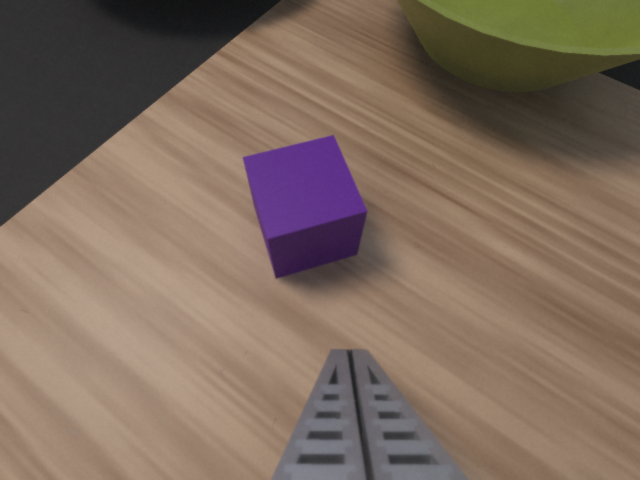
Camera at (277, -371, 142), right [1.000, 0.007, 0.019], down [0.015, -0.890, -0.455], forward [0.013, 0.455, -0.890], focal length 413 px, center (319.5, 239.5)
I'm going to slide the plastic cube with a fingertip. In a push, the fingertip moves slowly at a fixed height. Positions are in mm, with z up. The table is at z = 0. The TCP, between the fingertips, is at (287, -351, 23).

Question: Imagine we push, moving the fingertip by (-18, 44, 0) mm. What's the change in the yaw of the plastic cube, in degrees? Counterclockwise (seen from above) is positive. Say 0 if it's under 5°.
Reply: -19
